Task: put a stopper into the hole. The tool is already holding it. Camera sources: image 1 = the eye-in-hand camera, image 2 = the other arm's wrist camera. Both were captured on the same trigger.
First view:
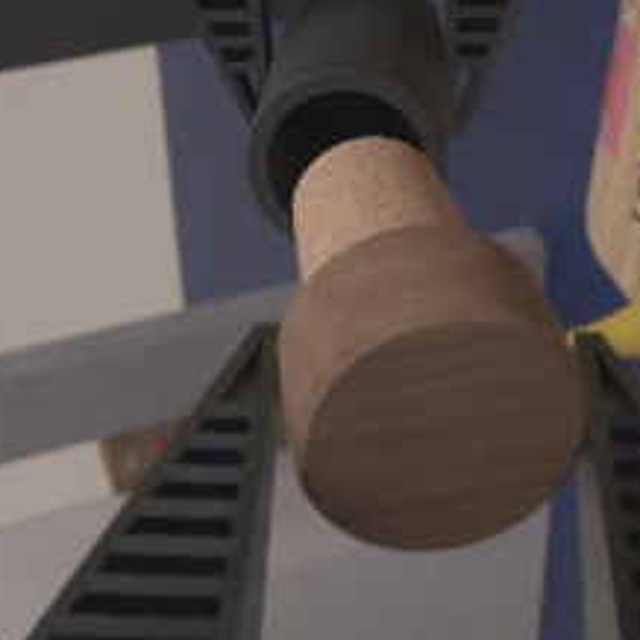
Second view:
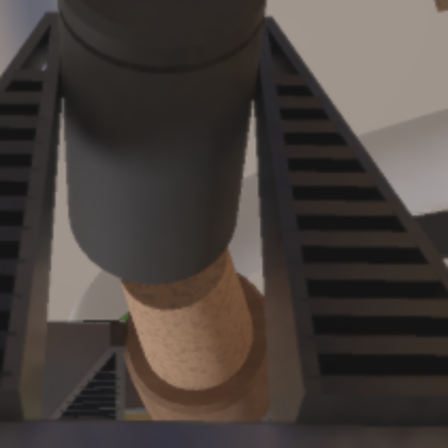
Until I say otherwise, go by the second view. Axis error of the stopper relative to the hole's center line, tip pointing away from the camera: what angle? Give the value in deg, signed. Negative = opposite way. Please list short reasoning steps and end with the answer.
Tip at [171, 256]
30 mm back along its center line: [198, 336]
If it were straight, that would be at [165, 349]
The difference has a component of 13.3 px further from the camera
At about 5.28 px/mm, that's 13.3 / 5.28 = 2.5 mm
Its tail end leans asin(2.5 / 30) = 5° that way, so its tip points nearer to the camera
So: -5
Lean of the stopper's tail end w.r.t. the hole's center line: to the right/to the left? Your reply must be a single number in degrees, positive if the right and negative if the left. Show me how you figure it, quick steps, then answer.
Tip at [171, 256]
30 mm back along its center line: [198, 336]
If it were straight, that would be at [165, 349]
The difference has a component of 32.3 px to the right
At about 5.54 px/mm, that's 32.3 / 5.54 = 5.8 mm
Its tail end leans asin(5.8 / 30) = 11° that way, so its tip points to the left
So: 11
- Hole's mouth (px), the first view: [346, 166]
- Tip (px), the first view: [368, 205]
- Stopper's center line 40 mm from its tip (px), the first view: [436, 410]
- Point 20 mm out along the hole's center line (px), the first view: [335, 235]
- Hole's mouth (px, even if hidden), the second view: [152, 209]
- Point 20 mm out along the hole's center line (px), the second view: [149, 280]
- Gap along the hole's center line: 12.4 mm
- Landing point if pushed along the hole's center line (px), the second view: [174, 210]
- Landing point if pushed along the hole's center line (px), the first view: [372, 164]
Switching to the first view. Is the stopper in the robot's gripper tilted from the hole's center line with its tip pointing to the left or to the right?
Left
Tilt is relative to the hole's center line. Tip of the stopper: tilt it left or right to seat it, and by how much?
Right by 12°
